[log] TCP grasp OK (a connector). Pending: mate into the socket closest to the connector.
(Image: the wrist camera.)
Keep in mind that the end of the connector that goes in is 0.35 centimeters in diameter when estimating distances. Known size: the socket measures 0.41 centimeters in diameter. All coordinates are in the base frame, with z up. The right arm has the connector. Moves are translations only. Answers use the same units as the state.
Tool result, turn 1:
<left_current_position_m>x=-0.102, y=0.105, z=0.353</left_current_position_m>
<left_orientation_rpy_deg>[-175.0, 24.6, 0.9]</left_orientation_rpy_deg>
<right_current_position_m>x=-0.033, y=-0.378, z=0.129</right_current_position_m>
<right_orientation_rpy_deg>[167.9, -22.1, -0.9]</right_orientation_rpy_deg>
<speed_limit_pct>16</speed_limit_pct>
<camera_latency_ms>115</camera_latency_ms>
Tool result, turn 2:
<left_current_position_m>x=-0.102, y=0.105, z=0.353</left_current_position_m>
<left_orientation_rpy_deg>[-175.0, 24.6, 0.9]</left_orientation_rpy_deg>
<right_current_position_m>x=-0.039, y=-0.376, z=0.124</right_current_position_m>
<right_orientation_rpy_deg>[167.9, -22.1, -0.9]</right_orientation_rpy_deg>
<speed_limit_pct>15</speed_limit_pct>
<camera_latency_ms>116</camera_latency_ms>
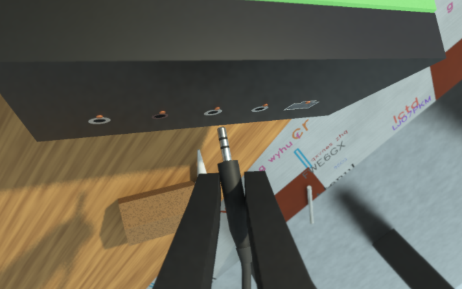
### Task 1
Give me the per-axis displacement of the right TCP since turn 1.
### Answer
x=-0.006, y=0.002, z=-0.005

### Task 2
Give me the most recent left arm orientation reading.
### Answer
[-175.0, 24.6, 0.9]

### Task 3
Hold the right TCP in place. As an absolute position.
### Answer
x=-0.039, y=-0.376, z=0.124
